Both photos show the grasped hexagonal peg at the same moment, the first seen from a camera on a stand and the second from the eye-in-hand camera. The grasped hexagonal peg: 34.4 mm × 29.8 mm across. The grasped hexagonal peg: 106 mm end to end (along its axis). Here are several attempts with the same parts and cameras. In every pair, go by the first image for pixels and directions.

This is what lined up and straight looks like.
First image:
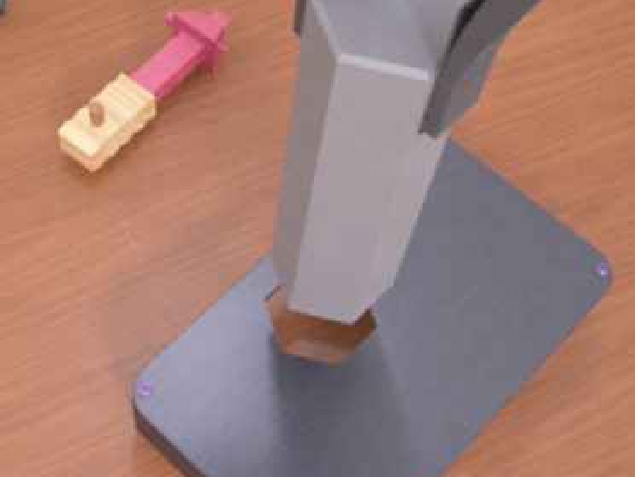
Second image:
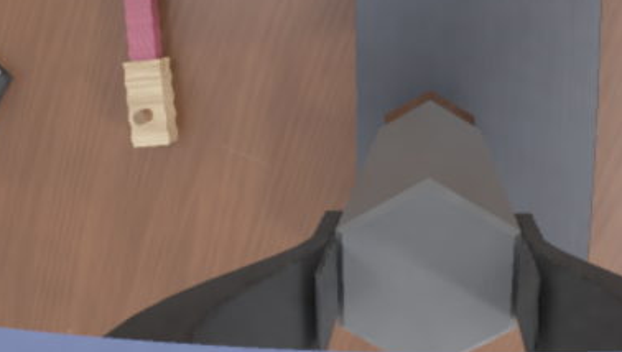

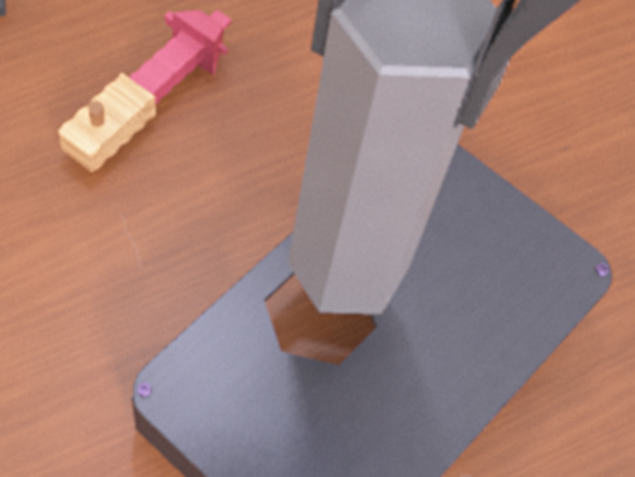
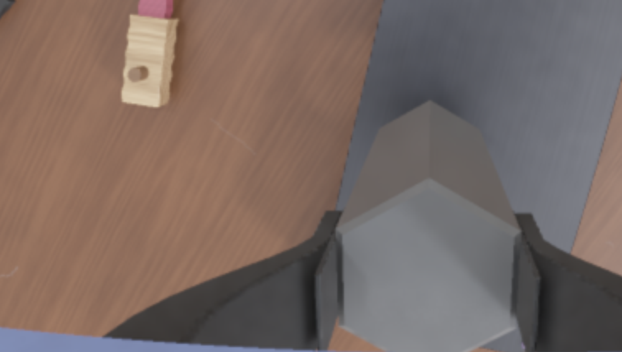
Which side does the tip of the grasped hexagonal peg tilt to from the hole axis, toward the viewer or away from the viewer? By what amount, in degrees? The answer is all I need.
0 deg

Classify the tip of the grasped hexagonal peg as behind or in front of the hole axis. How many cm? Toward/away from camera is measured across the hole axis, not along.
behind, 0.65 cm

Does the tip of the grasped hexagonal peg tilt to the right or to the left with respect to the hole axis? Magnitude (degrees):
0 deg
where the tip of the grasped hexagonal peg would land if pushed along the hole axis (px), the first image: (339,298)
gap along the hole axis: 1.97 cm
